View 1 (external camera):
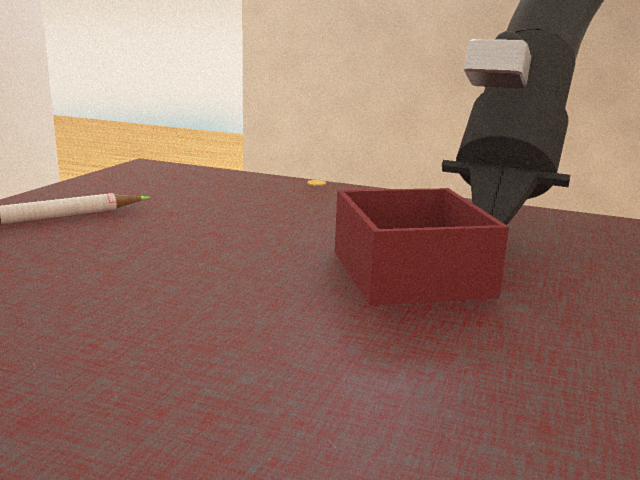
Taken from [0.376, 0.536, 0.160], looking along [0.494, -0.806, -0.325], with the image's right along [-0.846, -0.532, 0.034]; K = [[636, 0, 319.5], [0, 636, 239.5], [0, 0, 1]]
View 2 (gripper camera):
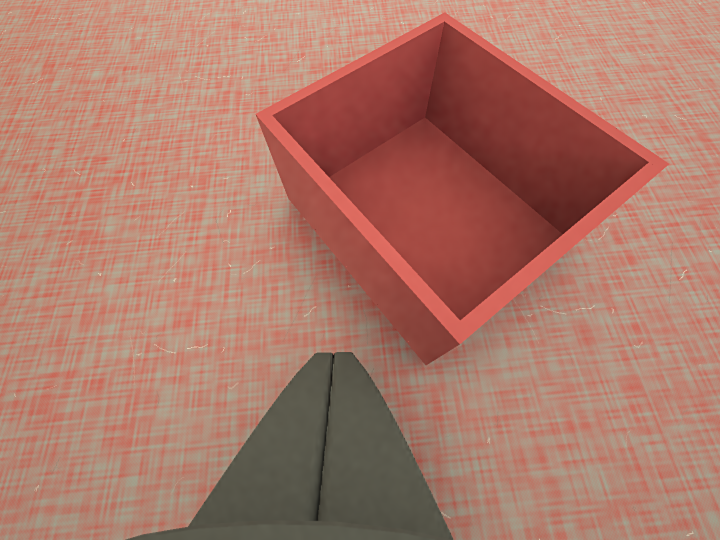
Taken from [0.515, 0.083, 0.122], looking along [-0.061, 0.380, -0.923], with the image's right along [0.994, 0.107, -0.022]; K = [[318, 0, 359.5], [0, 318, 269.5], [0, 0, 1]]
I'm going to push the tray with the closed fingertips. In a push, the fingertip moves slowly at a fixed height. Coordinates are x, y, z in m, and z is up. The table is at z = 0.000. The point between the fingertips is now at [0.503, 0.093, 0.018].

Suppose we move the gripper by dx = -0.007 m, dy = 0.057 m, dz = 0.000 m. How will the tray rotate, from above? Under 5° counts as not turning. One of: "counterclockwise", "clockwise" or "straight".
clockwise
